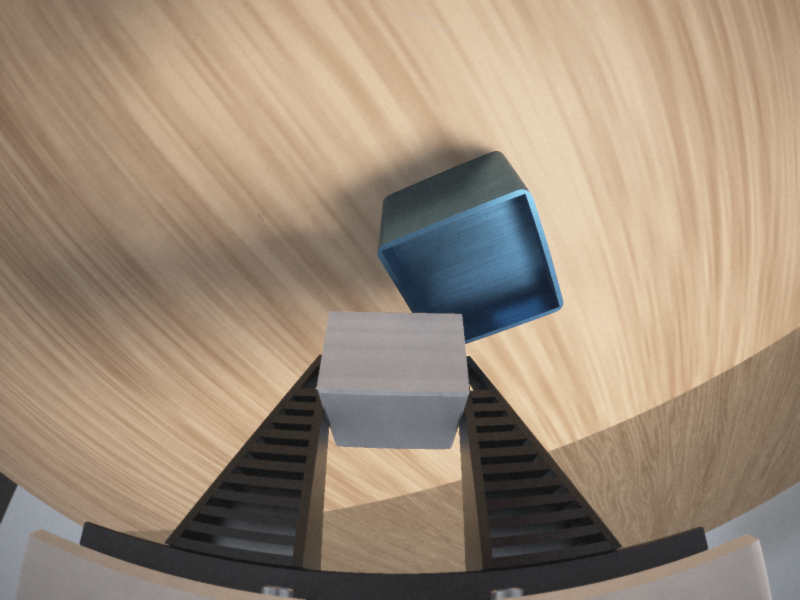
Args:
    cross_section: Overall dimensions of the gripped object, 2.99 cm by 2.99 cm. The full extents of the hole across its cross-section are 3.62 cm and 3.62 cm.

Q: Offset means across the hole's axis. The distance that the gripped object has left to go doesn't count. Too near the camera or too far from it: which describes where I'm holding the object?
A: Too far from it.

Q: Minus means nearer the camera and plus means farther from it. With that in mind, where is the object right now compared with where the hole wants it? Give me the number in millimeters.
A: +12 mm

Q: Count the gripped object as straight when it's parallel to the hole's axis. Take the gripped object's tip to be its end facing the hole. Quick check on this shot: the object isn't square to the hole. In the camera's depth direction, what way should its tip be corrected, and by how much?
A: Away from the camera, 9.4°

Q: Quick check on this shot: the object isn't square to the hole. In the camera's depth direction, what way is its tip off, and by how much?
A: Toward the camera, 9.4°

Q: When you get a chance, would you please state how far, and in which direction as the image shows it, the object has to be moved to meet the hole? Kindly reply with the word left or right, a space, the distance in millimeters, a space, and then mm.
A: right 22 mm

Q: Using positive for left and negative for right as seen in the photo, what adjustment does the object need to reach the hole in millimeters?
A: -22 mm

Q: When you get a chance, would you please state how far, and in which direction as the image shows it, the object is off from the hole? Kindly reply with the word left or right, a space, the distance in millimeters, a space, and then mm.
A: left 22 mm

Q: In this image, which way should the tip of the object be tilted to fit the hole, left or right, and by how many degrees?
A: Left, 1.9 degrees

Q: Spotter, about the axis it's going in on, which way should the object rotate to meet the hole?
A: Counterclockwise

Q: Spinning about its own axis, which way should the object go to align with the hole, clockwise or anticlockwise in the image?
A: It should go anticlockwise.

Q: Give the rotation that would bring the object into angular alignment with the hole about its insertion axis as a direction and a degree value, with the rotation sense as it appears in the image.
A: anticlockwise 26.5 deg
